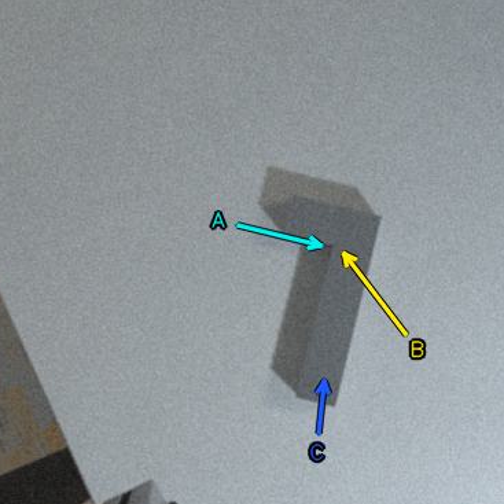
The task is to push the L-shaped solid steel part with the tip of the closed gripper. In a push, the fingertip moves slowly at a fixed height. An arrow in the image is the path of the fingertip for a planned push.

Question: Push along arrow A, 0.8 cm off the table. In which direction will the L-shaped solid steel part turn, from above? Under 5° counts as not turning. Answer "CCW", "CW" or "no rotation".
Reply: CW
